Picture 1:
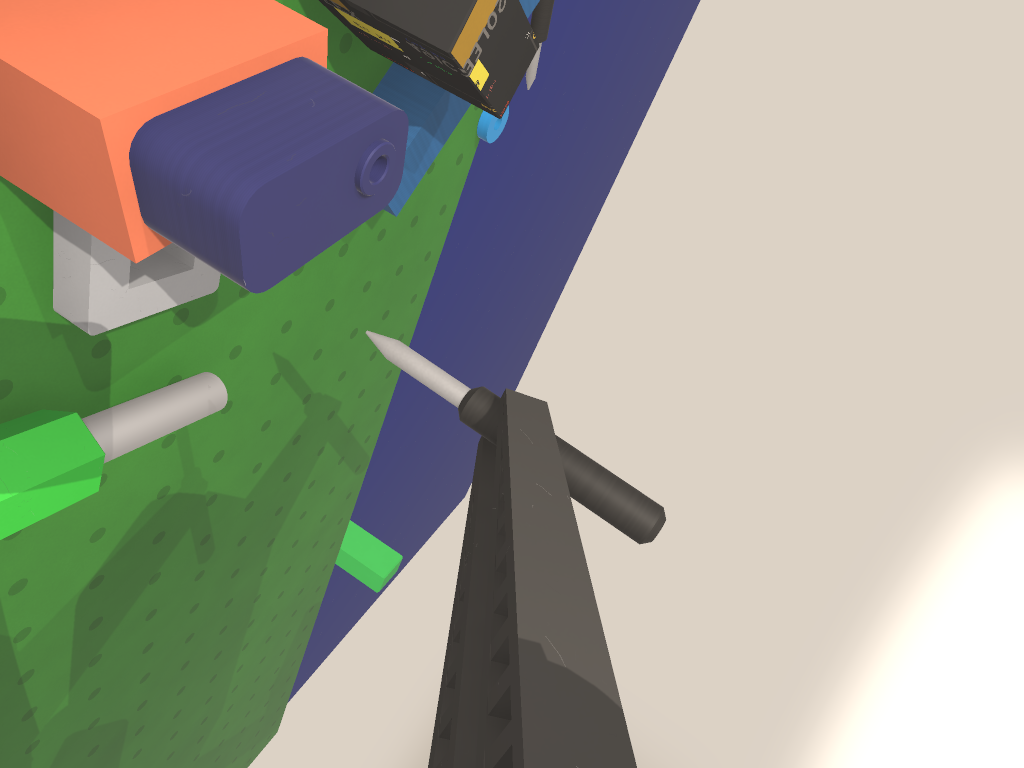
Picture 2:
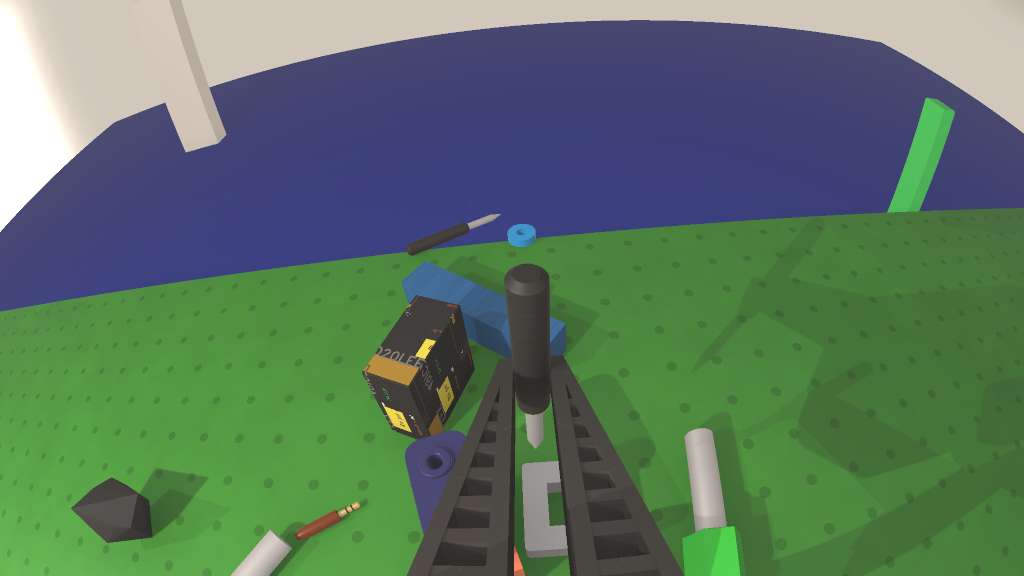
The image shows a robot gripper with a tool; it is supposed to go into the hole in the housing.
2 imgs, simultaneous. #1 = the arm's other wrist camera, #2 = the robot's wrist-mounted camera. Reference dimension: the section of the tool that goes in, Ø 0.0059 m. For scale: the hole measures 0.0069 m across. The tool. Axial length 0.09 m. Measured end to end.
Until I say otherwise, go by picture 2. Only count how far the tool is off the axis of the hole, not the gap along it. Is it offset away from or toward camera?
Toward

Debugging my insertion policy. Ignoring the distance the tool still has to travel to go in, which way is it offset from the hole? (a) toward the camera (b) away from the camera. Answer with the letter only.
a

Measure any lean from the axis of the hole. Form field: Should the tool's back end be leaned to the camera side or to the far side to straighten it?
The back end should be leaned 2° to the far side.

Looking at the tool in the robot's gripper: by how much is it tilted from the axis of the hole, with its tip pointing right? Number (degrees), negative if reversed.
-1
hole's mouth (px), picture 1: (379, 170)
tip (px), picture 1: (366, 332)
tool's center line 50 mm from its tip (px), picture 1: (521, 437)
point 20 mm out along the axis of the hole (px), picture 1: (449, 210)
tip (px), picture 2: (535, 447)
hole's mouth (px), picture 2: (434, 461)
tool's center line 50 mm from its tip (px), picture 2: (532, 372)
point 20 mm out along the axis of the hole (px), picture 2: (423, 437)
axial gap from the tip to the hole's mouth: 9.8 mm
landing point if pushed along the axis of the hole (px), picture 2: (537, 458)
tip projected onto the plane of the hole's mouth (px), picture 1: (337, 313)

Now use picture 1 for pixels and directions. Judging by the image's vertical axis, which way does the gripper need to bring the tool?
Up

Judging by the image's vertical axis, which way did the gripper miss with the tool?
Down
